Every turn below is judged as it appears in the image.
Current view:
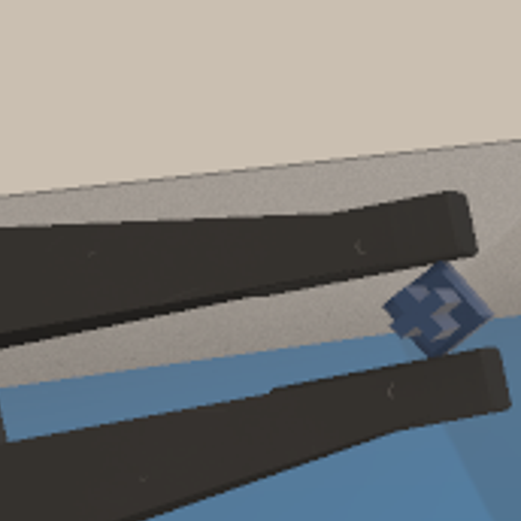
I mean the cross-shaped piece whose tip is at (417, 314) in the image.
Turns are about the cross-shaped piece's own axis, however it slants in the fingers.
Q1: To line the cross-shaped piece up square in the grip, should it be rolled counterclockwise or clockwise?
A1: clockwise
